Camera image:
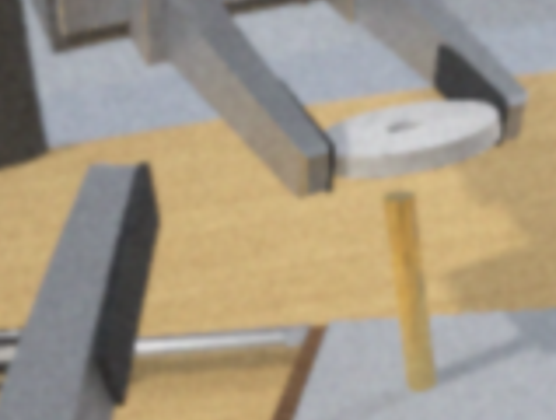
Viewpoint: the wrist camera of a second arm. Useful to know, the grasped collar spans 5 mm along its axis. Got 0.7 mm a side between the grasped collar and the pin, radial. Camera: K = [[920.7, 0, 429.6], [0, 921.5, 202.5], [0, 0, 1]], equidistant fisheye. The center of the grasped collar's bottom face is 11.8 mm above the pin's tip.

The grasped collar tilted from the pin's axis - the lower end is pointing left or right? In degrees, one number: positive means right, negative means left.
3
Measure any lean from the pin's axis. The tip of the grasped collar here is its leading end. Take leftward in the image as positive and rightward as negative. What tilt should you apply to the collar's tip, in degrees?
3°
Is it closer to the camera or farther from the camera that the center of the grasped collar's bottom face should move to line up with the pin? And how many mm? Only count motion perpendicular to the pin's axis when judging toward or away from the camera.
Hard to tell from this view: somewhere between 1.0 mm closer and 9.0 mm farther. I'd look again from closer, or from another side.
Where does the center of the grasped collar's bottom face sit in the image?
(407, 147)
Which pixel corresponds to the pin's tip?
(399, 195)
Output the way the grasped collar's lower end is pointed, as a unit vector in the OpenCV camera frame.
[0.16, 0.93, 0.33]
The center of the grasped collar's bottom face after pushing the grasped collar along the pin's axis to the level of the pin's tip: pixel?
(413, 200)
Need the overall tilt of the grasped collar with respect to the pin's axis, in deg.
3°
